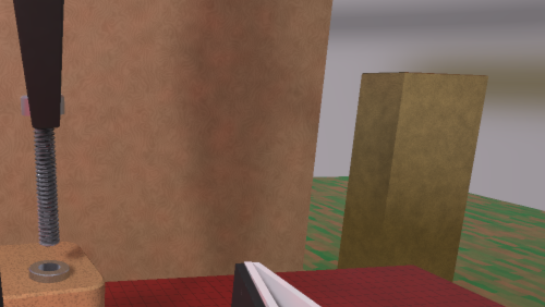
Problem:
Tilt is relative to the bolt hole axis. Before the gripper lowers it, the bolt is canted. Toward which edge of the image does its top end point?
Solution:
Left
